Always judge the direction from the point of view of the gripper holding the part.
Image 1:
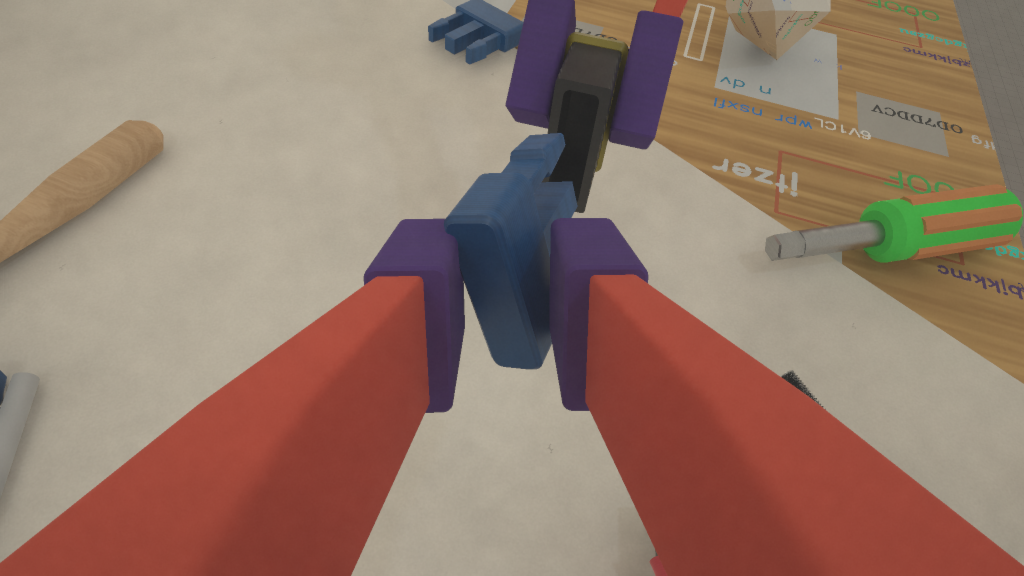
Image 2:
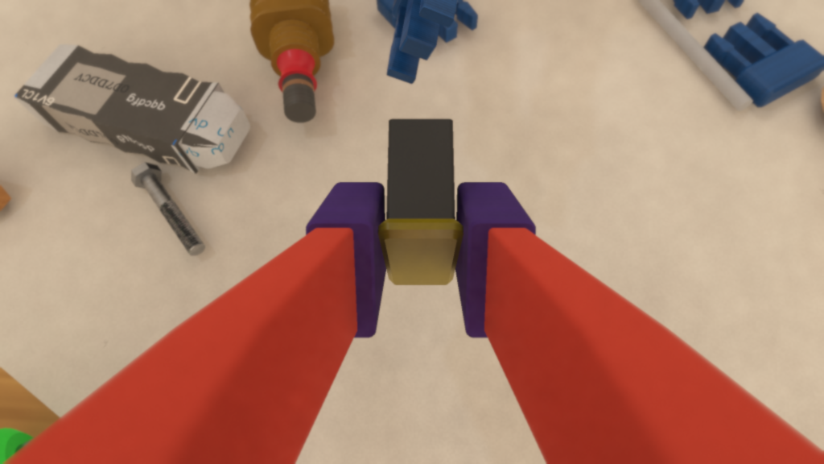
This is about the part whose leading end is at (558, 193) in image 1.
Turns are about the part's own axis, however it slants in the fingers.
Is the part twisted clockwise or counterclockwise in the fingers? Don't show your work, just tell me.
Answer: Counterclockwise

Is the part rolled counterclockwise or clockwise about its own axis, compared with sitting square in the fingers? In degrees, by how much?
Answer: 15 degrees counterclockwise
